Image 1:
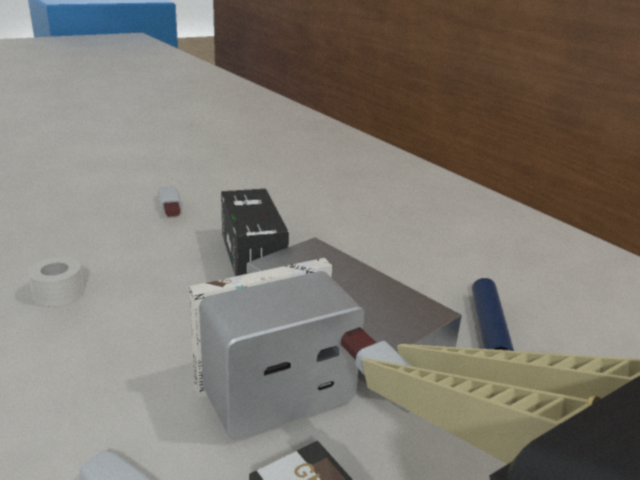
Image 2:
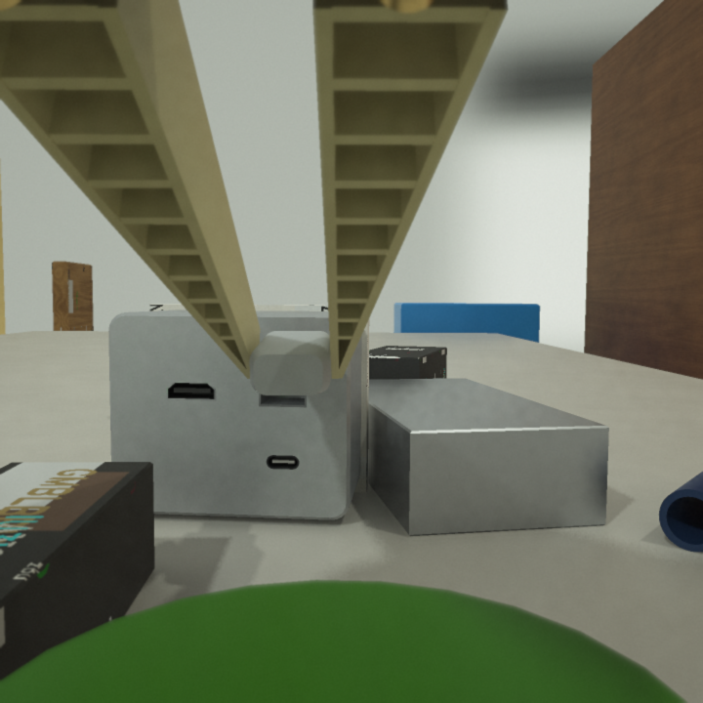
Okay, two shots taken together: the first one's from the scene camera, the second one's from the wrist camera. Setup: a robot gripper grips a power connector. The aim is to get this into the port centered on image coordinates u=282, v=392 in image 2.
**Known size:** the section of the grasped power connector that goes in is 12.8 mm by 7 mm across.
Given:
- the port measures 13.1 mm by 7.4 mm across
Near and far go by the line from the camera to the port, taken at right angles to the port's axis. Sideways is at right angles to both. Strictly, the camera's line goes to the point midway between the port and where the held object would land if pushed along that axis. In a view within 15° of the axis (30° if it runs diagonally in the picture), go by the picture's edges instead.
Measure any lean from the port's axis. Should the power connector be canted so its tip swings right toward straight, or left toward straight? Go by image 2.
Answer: Right

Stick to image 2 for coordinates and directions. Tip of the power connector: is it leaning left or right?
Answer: Left.

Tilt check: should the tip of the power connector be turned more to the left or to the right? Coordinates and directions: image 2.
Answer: right

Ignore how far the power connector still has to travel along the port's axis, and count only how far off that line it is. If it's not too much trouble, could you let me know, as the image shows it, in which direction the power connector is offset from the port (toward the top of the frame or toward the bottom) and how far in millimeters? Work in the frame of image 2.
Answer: Toward the top of the frame, 15.2 mm

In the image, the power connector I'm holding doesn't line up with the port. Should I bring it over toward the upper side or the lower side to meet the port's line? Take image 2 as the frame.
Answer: lower

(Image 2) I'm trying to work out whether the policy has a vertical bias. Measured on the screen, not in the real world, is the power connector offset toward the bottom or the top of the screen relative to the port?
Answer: Top

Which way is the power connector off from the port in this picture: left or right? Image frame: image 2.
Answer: right

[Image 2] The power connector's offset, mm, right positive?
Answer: 7.2 mm

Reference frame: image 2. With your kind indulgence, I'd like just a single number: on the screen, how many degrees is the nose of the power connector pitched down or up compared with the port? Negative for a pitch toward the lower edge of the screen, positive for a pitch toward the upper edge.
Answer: +4°

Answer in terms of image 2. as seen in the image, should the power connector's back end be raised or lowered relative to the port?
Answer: it should be raised.

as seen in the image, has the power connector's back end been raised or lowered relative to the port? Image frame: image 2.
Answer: it's been lowered.
